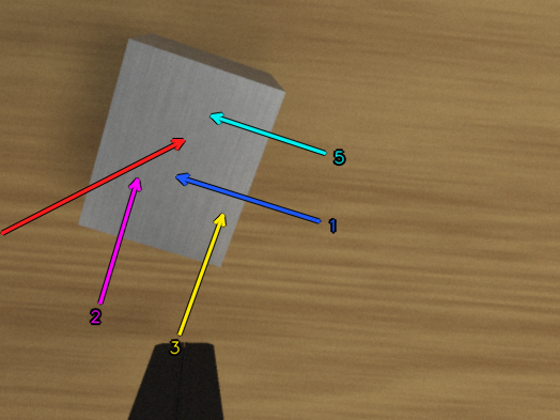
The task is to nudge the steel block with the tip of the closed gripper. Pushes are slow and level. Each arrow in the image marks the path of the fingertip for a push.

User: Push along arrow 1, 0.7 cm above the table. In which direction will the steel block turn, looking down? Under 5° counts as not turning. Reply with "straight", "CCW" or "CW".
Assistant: CW
